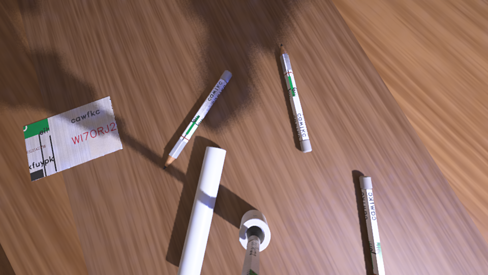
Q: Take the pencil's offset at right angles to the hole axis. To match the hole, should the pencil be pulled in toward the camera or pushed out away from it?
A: Pulled in

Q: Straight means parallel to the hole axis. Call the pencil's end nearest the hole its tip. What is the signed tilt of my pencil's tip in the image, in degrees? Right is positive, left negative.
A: 3°

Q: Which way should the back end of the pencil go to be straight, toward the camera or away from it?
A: Away from the camera, by 3°.
